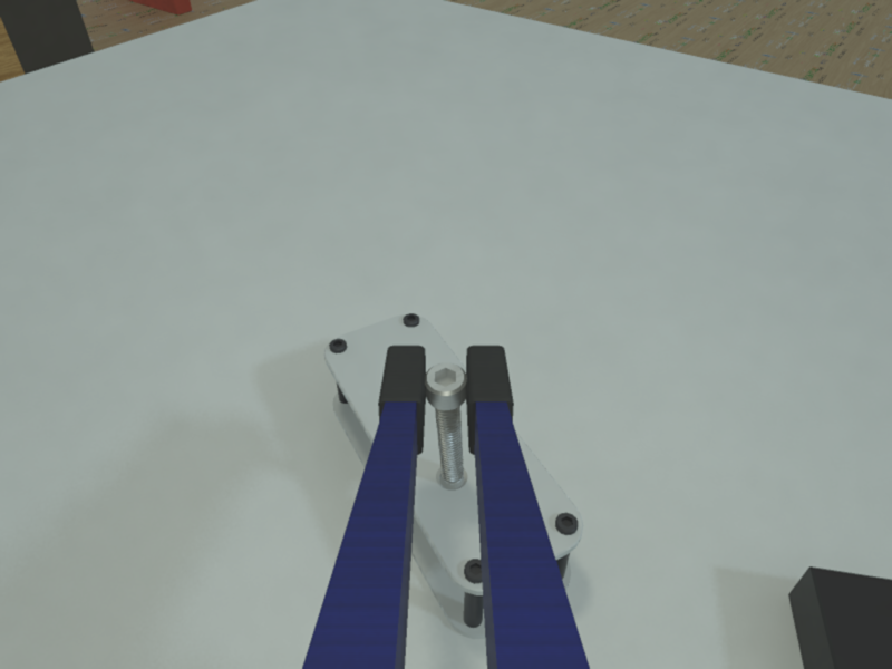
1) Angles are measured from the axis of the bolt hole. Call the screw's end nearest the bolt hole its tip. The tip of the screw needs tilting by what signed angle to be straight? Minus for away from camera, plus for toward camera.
+4°
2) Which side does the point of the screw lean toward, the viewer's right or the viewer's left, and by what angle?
The viewer's right, 3°
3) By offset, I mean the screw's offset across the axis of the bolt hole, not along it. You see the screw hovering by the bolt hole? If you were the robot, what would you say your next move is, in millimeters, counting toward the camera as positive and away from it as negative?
-0.6 mm
